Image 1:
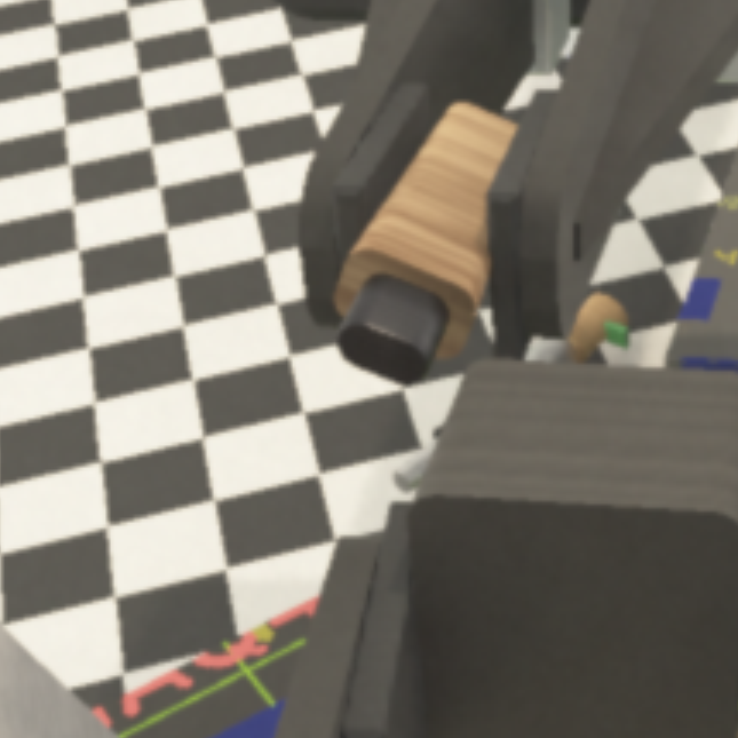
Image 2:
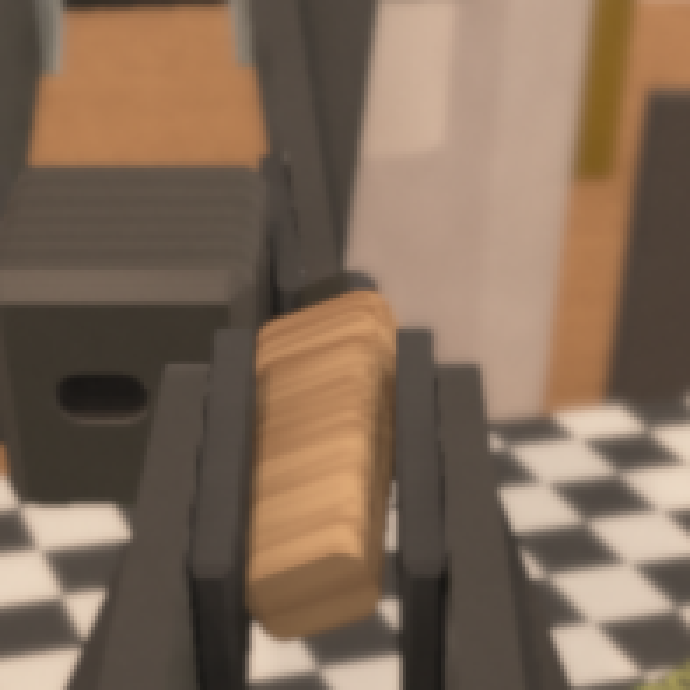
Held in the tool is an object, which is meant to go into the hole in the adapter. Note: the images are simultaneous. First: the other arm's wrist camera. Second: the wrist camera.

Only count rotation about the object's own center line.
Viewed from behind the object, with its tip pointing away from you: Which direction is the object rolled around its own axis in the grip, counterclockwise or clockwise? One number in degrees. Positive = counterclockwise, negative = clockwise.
22

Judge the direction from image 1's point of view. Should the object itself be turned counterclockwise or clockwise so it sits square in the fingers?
Counterclockwise
